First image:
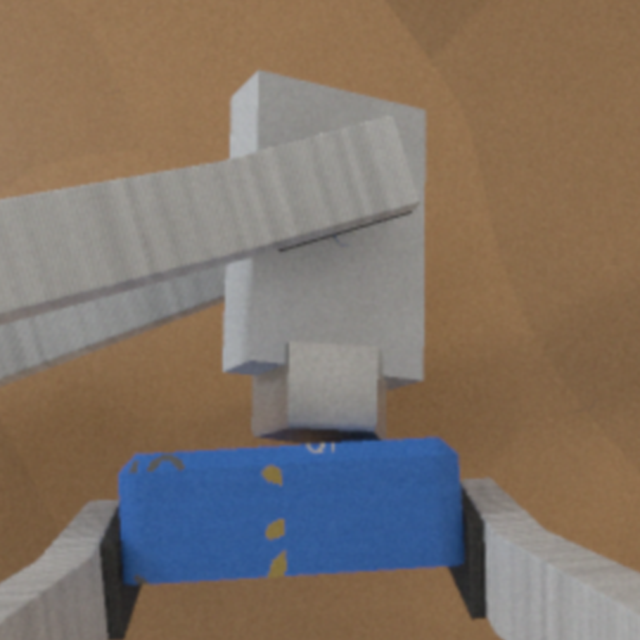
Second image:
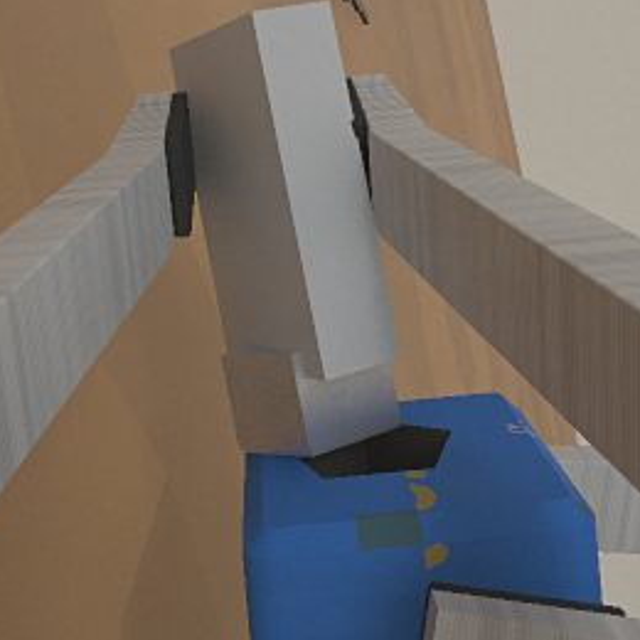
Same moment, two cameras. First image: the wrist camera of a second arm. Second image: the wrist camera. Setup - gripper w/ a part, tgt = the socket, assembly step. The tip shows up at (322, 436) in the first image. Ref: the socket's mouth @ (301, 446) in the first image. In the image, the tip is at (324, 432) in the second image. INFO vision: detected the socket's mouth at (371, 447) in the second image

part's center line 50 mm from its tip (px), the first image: (329, 114)
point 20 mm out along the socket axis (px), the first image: (293, 307)
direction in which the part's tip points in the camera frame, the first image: [-0.02, 0.99, -0.14]
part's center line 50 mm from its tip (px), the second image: (246, 40)
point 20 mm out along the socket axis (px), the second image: (357, 284)
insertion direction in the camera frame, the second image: [0.08, 1.00, 0.00]
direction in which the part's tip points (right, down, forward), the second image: [0.20, 0.98, -0.08]
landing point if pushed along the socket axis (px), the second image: (325, 443)
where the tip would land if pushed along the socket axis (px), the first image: (323, 446)

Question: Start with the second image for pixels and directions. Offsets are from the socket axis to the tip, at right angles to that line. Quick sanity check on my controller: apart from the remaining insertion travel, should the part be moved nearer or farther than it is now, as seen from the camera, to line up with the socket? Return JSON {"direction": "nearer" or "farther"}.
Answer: {"direction": "nearer"}

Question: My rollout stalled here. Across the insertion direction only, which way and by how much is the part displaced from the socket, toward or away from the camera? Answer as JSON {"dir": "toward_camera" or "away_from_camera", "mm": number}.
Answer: {"dir": "away_from_camera", "mm": 3.0}

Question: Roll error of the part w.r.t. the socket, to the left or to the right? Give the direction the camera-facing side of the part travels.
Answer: right

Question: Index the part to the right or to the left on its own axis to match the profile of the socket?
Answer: left

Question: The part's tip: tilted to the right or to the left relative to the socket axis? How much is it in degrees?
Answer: right, 7°

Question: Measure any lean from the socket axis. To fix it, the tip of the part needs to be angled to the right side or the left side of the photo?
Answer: It needs to be angled to the left side.

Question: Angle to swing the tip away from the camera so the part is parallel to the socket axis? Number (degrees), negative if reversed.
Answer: 4

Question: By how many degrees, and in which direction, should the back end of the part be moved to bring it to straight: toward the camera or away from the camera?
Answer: 4°, toward the camera
